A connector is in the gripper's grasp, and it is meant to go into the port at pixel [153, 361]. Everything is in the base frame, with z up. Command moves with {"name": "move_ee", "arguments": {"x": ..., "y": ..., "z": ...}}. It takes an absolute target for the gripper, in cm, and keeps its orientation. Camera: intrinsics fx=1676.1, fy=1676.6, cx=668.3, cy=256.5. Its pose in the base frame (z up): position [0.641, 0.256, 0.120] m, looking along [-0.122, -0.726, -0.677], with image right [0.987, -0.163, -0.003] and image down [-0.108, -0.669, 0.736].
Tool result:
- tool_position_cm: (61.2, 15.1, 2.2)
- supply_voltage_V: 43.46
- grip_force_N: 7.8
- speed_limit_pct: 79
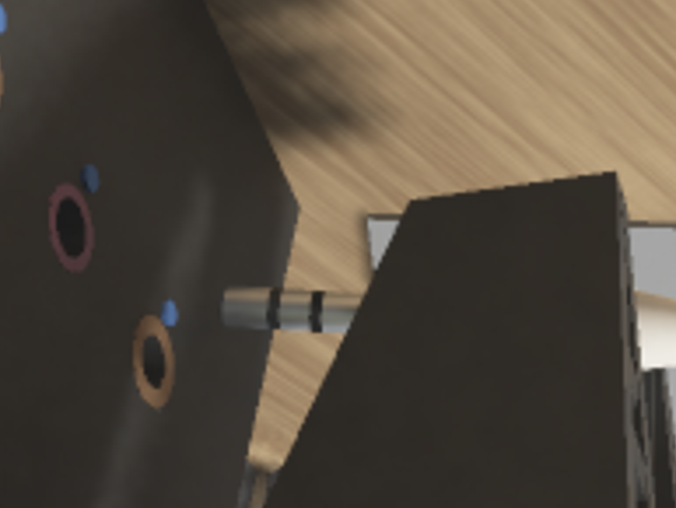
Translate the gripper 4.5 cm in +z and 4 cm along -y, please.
{"name": "move_ee", "arguments": {"x": 61.2, "y": 11.1, "z": 6.7}}
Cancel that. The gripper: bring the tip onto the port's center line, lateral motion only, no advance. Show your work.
Now at (61.2, 15.1, 2.2)
Move by (0.0, 0.6, 1.0)
x: 61.2 + 0.0 = 61.2
y: 15.1 + 0.6 = 15.7
z: 2.2 + 1.0 = 3.2
Final answer: {"name": "move_ee", "arguments": {"x": 61.2, "y": 15.7, "z": 3.2}}
